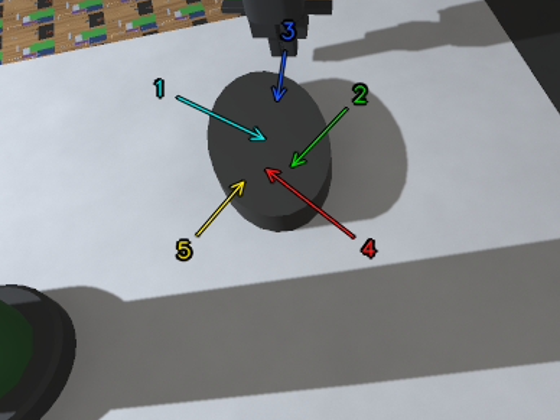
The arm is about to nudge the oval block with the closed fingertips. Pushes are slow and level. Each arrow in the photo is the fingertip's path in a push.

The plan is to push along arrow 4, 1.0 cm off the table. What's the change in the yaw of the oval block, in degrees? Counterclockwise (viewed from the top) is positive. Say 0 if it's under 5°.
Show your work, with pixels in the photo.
The push goes from [353, 236] to [266, 169].
In the photo, it goes mostly left.
The center of mass is at [270, 145].
The push's line passes below the center of mass.
Pushing left, below the center of mass, turns it clockwise.
Answer: -21
